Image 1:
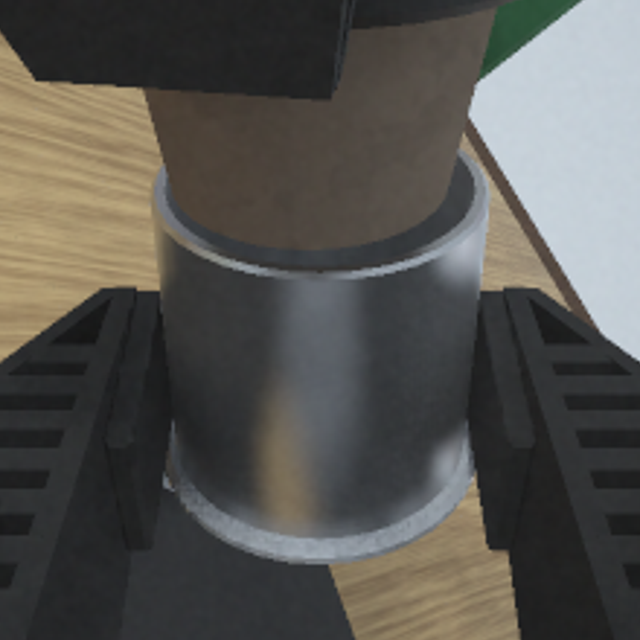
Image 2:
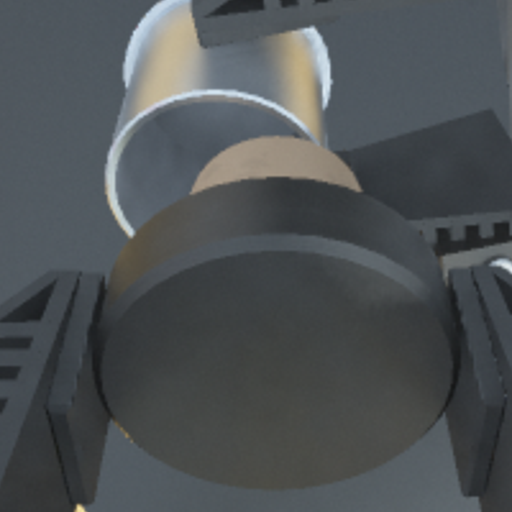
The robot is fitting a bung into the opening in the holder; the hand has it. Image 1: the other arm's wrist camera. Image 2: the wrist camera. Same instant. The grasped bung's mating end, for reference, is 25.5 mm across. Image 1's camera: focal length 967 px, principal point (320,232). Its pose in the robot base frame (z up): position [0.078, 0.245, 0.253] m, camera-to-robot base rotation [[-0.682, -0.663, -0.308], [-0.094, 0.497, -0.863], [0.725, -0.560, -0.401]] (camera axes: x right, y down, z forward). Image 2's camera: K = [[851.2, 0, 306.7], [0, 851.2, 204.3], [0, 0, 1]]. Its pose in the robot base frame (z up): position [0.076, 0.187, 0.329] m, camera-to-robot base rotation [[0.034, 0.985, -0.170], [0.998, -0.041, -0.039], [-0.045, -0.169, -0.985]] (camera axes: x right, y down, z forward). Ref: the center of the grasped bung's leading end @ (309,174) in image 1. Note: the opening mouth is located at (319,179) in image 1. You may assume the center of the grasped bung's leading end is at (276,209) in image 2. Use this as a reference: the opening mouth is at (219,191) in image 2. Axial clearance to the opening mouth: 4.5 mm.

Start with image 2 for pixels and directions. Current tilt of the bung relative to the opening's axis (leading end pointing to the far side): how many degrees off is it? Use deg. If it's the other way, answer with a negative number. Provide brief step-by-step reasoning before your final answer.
If it were straight, the bung would be seen about 37° from end-on
It's seen about 37° from end-on
Its back end leans 37 - 37 = 0°
Final answer: 0
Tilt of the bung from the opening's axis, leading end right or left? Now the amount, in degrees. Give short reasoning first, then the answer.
Leading end at (276,209)
20 mm back along its center line: (277,324)
If it were straight, that would be at (277,324)
The difference has a component of 0.0 px left
At about 9.58 px/mm, that's 0.0 / 9.58 = 0.0 mm
Its back end leans asin(0.0 / 20) = 0° that way
Final answer: 0 degrees
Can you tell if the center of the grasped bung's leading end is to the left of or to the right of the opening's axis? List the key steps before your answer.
Leading end at (276,209), opening at (219,191)
Gap along the axis ≈ 4.5 mm
Pushed straight in, it lands at (276,187)
Its miss has a component of 57.2 px right
Scale that way ≈ 7.86 px/mm
Offset = 57.2 / 7.86 = 7.3 mm
Final answer: right
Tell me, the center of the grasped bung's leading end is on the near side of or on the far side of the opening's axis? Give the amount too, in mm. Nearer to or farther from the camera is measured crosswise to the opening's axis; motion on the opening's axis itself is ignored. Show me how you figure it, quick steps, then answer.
Image 2: leading end at (276,209), opening at (219,191)
Image 1: leading end at (309,174), opening at (319,179)
Let g be the gap along the axis, d the offset away from image 2's camera, and s the offset to the right in image 2
s ≈ 7.3 mm
In image 2 it looks 1.6 mm out along the axis: 0.59 g + 0.81 d - 0.05 s = 1.6
In image 1 it looks 0.4 mm out along the axis: 0.87 g + 0.11 d - 0.47 s = 0.4
Solving: g = 4.5 mm, d = -0.9 mm
Final answer: 0.9 mm to the near side
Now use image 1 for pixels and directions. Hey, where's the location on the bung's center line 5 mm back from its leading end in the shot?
(309,114)
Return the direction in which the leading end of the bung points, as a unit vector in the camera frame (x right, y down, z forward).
[0.00, 0.85, 0.53]
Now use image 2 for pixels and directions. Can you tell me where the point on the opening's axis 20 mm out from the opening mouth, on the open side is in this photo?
(210,298)
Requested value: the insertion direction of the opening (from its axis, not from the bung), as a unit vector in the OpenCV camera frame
[-0.03, -0.60, 0.80]
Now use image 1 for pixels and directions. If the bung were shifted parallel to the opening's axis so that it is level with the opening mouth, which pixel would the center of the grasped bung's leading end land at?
(310,224)
